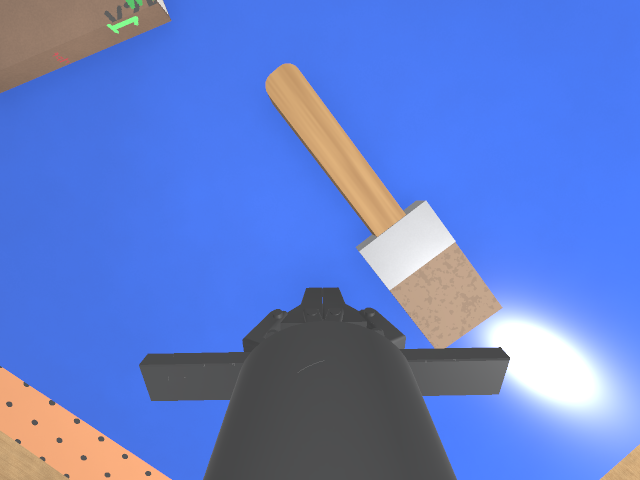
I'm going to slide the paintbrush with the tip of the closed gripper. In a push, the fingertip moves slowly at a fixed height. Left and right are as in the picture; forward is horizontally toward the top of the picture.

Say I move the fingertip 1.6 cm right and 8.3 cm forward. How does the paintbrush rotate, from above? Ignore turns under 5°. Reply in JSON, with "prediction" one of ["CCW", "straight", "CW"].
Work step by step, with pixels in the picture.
The push goes from [322, 298] to [355, 138].
In the picture, it goes mostly up.
The center of mass is at [391, 229].
The push's line passes left of the center of mass.
Pushing up, left of the center of mass, turns it clockwise.
Answer: {"prediction": "CW"}

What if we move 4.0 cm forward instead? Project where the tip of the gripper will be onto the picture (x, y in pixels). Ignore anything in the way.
[322, 224]
